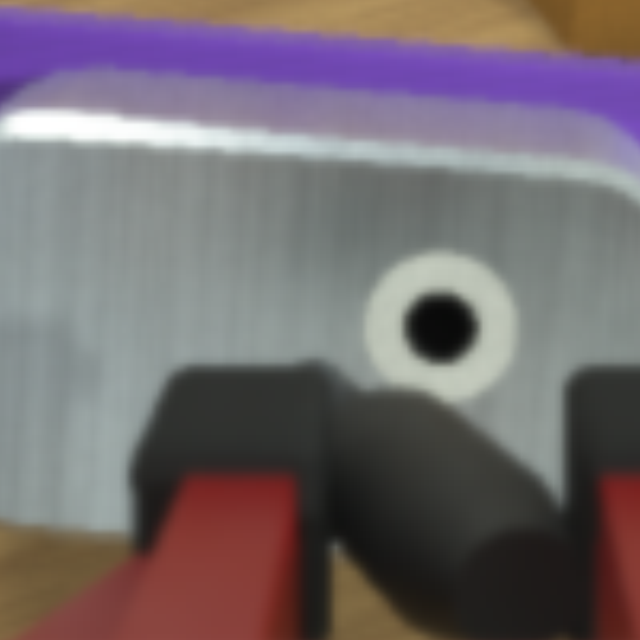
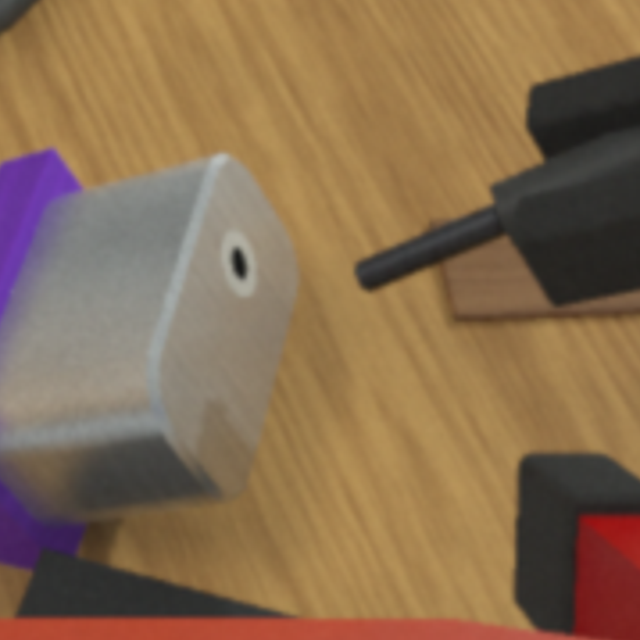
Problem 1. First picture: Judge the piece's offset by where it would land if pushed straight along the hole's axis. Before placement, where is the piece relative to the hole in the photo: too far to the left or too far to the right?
It's too far to the left.
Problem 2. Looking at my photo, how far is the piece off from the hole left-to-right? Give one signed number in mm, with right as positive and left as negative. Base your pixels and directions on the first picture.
-7 mm
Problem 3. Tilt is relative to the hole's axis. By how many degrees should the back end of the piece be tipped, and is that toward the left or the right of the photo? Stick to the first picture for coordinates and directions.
14°, toward the left.
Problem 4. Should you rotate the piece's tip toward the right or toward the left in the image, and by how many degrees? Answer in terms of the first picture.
Toward the right, 14°
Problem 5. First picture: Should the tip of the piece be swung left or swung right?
It should be swung right.
